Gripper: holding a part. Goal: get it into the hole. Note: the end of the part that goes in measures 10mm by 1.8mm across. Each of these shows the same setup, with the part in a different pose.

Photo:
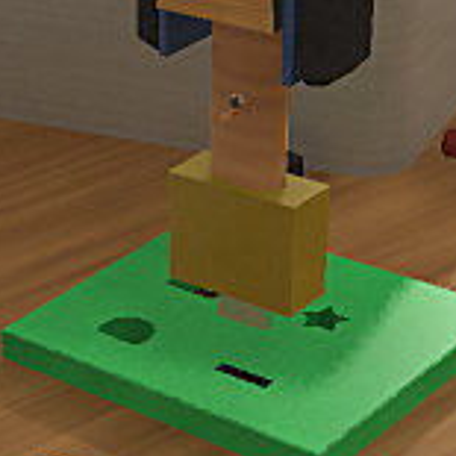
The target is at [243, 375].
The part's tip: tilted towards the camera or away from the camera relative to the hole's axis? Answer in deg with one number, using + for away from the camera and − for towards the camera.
0
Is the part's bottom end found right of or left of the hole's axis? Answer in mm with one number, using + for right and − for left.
0.0
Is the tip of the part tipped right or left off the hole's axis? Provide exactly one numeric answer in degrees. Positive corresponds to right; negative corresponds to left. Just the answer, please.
0
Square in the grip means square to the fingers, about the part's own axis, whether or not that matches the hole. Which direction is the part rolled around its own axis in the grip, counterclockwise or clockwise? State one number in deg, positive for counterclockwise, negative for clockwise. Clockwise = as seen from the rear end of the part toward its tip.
0
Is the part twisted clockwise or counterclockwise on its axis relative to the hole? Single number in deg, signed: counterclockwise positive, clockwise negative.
0
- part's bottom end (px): [244, 321]

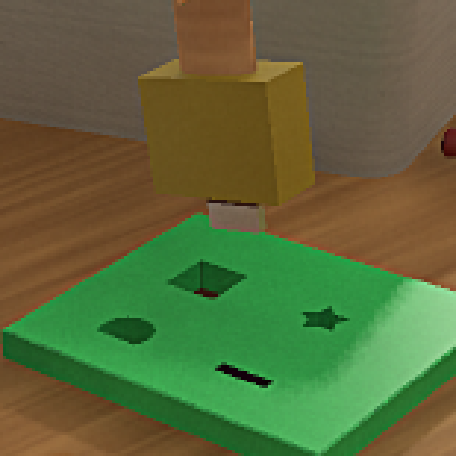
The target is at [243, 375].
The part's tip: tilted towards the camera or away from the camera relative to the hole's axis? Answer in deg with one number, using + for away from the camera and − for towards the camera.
-6
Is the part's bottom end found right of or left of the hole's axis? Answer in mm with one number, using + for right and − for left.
-1.4
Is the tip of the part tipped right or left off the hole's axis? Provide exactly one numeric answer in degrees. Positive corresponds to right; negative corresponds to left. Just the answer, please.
8
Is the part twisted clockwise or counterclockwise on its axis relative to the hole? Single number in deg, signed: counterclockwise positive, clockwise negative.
0
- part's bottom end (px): [238, 229]

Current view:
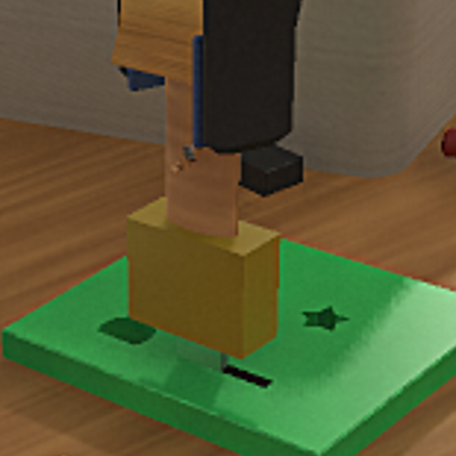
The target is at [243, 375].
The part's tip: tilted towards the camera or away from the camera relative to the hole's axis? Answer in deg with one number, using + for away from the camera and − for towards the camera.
0
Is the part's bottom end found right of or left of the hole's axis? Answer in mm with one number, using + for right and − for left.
-7.4
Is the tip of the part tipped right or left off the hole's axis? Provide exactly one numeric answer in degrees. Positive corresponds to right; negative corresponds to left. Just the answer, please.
0
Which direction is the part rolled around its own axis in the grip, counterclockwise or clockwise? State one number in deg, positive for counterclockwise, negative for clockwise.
28
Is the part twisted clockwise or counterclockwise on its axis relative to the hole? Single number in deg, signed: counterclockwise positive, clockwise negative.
-1
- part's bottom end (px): [201, 361]

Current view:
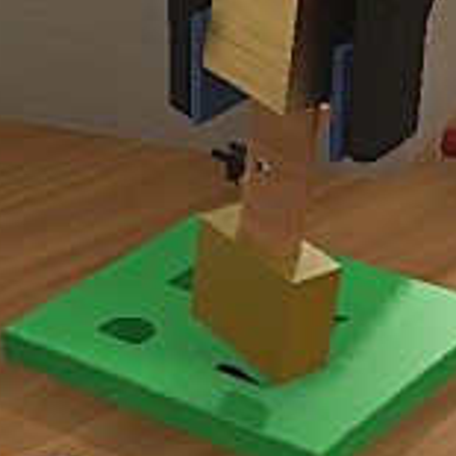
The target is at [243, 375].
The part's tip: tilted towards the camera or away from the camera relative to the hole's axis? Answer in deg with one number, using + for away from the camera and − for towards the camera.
3
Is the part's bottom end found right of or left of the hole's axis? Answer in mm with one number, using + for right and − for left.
1.5
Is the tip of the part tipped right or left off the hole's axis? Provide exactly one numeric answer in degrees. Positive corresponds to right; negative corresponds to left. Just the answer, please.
-5
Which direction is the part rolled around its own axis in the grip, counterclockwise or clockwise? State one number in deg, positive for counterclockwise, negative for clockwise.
-17
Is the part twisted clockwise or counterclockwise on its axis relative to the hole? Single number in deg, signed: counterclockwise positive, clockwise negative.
-17
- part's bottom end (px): [252, 374]

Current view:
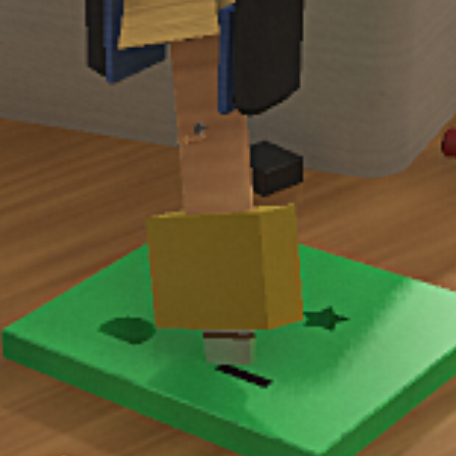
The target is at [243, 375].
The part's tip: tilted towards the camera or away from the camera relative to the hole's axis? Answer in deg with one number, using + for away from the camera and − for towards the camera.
-21
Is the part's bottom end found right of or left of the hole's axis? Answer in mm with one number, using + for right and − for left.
-2.2
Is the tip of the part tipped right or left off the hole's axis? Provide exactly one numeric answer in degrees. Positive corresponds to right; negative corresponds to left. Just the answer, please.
6
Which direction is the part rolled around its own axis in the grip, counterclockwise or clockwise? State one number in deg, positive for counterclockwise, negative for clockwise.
-2
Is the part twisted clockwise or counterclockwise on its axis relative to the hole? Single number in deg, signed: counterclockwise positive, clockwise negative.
-1
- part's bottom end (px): [231, 363]

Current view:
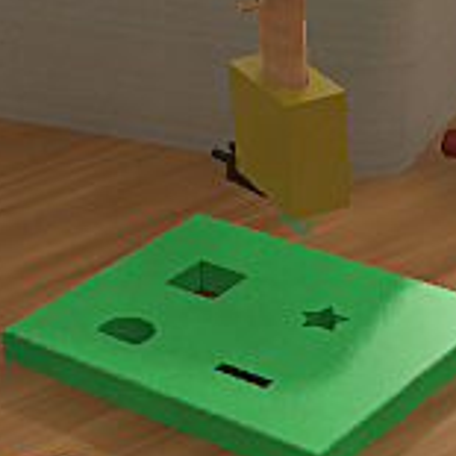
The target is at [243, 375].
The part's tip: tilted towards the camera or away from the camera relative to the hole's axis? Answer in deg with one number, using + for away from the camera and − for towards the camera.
-1
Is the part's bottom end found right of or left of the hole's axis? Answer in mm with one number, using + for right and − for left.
7.9
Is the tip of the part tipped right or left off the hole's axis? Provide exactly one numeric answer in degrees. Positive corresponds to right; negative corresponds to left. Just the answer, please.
5
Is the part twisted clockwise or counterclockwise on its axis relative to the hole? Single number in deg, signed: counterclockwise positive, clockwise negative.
-32
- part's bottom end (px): [294, 225]

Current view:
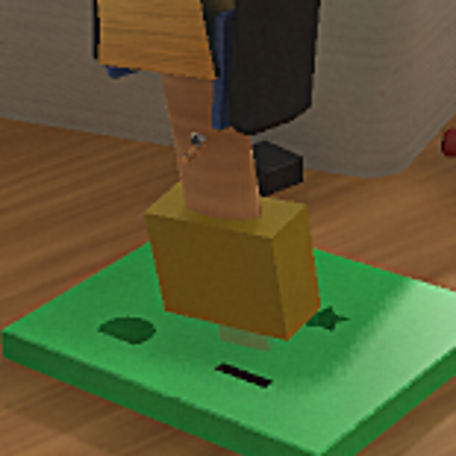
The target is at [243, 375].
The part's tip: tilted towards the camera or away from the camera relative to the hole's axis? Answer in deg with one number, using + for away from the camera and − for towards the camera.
5
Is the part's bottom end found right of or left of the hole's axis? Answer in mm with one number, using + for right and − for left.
0.6
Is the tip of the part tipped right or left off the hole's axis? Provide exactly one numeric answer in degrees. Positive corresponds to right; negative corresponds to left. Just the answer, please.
9
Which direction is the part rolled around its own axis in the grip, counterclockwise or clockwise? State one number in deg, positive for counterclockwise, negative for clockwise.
14
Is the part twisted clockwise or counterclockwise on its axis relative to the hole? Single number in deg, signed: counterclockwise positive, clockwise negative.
2
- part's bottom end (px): [247, 343]

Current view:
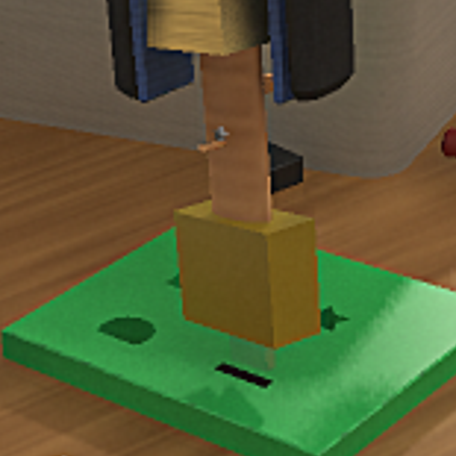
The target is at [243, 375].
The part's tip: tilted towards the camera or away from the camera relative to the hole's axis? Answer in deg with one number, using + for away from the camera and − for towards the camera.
-10
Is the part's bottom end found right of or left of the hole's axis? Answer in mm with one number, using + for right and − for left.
1.6
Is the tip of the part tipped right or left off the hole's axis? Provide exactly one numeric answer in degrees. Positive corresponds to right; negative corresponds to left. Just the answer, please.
5
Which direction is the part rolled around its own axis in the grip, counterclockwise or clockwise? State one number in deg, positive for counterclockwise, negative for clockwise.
-20
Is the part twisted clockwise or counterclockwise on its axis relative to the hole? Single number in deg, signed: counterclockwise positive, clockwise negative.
-15
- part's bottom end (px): [253, 364]
